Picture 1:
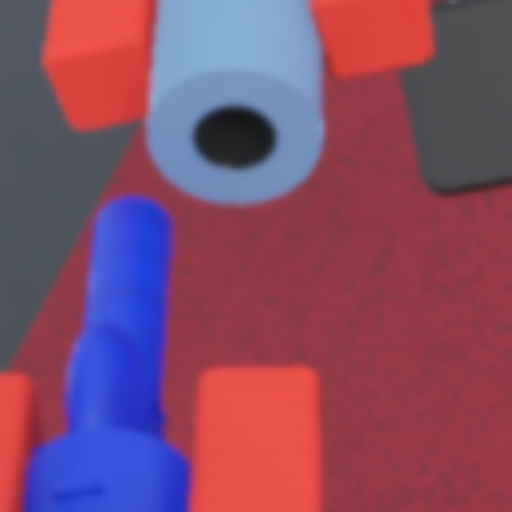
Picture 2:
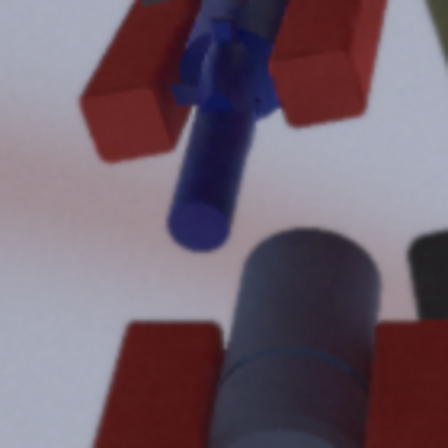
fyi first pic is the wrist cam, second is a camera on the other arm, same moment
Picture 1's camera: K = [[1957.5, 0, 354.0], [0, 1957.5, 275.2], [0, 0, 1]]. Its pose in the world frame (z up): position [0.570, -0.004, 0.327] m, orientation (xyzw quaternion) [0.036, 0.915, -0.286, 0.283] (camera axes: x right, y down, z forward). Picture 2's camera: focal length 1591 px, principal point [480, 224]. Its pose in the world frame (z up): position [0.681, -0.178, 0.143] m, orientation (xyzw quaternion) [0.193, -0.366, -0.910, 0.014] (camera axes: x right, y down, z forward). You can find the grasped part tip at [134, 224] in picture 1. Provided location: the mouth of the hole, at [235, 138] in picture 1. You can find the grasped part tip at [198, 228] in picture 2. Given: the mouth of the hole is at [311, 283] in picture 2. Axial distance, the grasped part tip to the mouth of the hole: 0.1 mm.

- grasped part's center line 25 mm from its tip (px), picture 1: [111, 483]
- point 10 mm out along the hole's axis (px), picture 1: [231, 232]
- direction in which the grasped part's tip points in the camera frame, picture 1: [-0.02, -0.69, 0.73]
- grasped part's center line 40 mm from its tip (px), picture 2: [252, 4]
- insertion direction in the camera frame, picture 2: [0.00, 0.59, -0.81]
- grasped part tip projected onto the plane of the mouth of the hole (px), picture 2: [198, 229]
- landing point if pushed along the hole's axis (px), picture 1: [134, 222]
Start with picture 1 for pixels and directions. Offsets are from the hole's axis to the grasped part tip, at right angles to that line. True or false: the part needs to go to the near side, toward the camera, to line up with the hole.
True
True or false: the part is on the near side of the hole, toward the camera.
False
